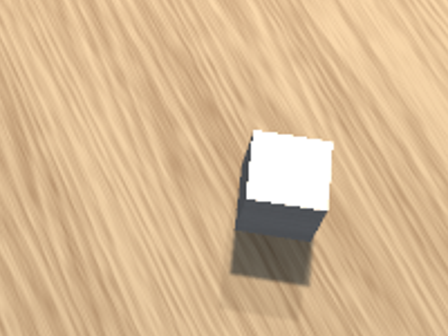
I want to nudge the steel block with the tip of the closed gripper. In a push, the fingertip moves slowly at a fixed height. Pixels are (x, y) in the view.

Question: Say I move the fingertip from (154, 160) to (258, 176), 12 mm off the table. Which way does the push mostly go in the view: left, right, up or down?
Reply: right

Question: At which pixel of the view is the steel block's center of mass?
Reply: (282, 186)

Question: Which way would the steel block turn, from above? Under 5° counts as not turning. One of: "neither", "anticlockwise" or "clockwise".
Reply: neither
